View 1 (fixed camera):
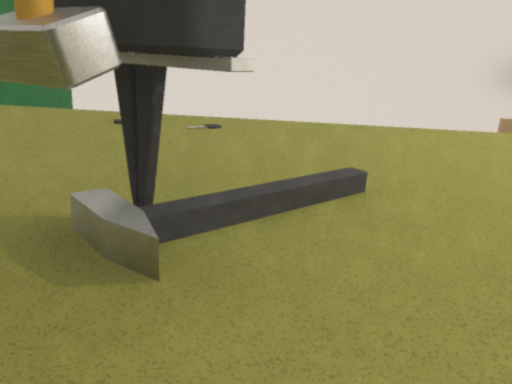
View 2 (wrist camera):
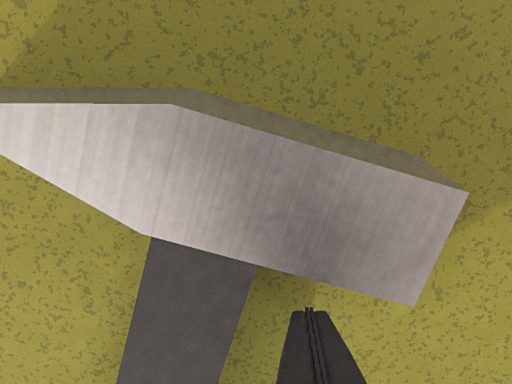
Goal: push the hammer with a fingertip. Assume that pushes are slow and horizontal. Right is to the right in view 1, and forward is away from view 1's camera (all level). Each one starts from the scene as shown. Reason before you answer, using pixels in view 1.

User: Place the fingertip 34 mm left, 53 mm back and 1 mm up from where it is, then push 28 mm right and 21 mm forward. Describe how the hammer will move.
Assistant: Center of mass: (139, 221)
Path: (42, 239) to (117, 225)
The line of the push goes through the center of mass.
That leaves almost no lever to turn it.
Answer: It slides along with almost no turn.

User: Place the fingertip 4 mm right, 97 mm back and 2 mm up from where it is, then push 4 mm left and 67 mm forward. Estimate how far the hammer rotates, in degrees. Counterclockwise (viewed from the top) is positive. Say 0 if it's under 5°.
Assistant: Center of mass: (139, 221)
Path: (90, 289) to (130, 223)
Looking along the push, its line passes 3 mm left of the center of mass.
That leaves almost no lever to turn it.
Answer: 0

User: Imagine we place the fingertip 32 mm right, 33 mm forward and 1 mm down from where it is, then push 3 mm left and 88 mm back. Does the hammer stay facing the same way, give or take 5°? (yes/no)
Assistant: Center of mass: (139, 221)
Path: (205, 194) to (177, 252)
Looking along the push, its line passes 26 mm left of the center of mass.
Pushing on the left turns it clockwise.
Answer: no
